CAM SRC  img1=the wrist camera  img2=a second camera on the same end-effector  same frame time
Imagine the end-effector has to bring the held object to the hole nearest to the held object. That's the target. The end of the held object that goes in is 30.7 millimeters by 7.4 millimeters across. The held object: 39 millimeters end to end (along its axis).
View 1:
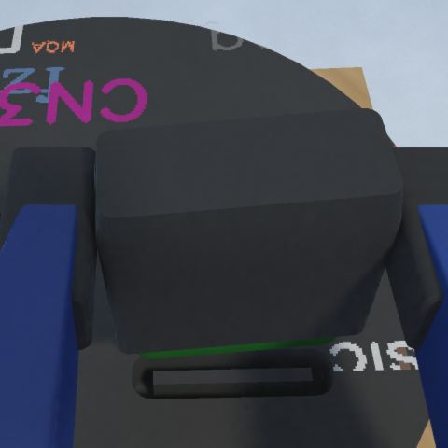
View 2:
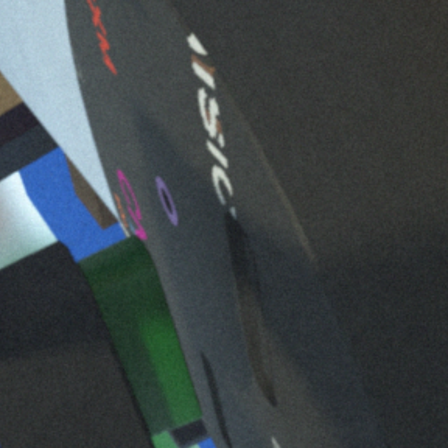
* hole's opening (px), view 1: [232, 373]
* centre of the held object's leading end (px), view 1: [234, 329]
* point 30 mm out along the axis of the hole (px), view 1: [240, 263]
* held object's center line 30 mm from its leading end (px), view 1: [241, 208]
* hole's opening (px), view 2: [252, 318]
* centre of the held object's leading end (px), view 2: [171, 332]
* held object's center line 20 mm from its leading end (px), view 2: [27, 394]
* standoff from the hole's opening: 8.8 mm
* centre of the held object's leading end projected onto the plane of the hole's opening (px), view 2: [242, 304]
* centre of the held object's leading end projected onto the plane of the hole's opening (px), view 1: [232, 357]
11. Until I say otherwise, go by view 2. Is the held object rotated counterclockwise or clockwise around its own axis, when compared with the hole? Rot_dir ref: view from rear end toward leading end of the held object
counterclockwise
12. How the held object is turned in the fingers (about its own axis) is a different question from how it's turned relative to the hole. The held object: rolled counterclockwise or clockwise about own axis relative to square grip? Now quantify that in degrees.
counterclockwise, 4°
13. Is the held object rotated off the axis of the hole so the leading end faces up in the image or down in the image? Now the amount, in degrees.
up, 2°
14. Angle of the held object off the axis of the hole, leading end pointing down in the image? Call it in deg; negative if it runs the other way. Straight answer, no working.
-2
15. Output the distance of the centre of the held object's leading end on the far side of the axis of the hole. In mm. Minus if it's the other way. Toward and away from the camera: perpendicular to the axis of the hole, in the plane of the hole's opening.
1.7
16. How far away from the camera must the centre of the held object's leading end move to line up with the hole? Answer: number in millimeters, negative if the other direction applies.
-1.7
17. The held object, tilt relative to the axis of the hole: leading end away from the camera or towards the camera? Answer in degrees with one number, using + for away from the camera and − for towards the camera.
1
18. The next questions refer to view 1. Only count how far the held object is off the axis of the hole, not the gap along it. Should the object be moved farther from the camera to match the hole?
No
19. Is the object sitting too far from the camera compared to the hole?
Yes
